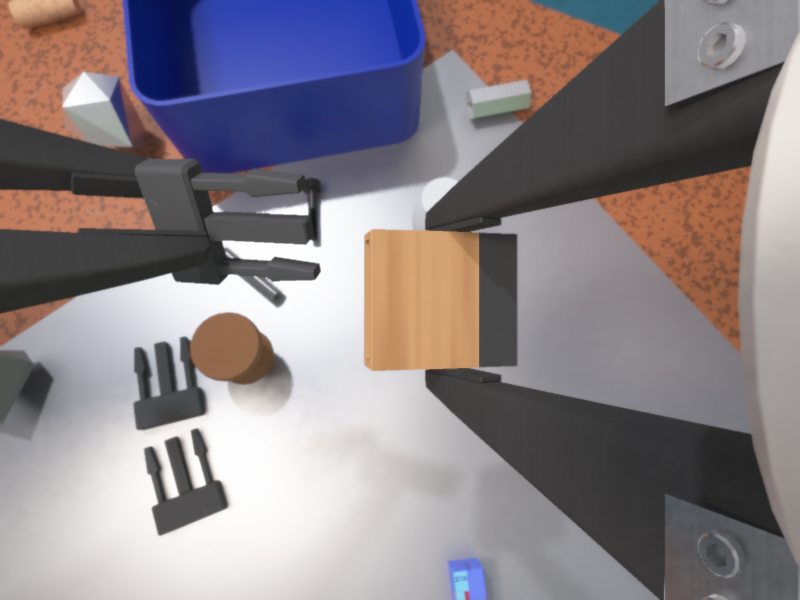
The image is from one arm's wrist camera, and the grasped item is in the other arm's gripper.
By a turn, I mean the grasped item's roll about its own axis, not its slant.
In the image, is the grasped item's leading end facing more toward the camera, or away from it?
toward

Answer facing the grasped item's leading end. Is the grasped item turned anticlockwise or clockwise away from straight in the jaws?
clockwise

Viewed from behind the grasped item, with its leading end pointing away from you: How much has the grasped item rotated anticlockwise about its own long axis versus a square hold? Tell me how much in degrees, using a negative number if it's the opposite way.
30
